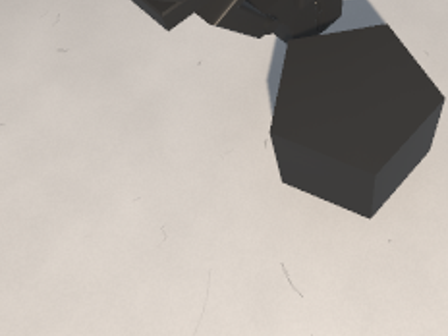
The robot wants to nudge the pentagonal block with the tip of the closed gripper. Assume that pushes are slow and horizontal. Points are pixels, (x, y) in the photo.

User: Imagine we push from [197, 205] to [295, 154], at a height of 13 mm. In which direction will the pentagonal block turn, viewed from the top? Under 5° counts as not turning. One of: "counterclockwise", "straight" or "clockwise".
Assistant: straight

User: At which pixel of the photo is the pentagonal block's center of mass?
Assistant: [352, 119]

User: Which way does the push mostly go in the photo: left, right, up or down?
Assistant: right
